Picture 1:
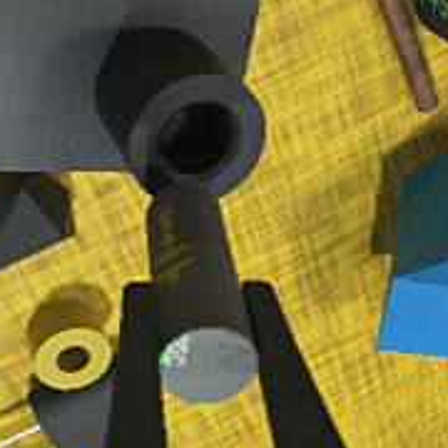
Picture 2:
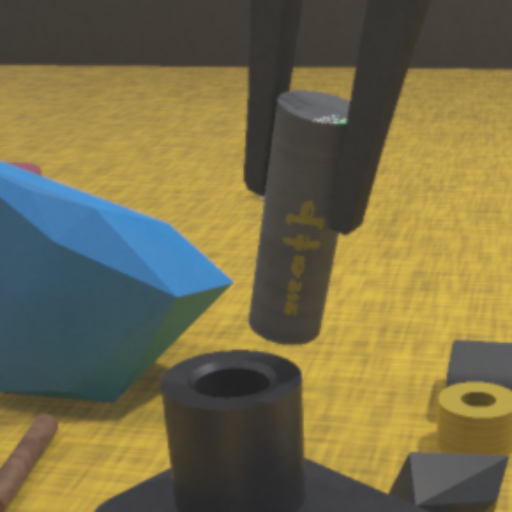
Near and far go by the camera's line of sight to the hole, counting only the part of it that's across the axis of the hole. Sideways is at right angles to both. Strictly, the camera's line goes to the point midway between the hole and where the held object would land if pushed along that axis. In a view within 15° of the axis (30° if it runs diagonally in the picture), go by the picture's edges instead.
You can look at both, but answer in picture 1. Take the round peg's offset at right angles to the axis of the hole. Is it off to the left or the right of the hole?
left
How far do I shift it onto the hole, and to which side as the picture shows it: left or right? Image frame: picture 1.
11.3 mm to the right
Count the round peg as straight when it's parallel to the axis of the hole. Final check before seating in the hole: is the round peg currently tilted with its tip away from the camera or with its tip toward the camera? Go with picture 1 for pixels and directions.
It is tilted with its tip 9° away from the camera.
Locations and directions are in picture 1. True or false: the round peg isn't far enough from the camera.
False
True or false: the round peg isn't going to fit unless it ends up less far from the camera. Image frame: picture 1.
True
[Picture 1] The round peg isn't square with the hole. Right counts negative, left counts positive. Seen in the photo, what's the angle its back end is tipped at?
11°
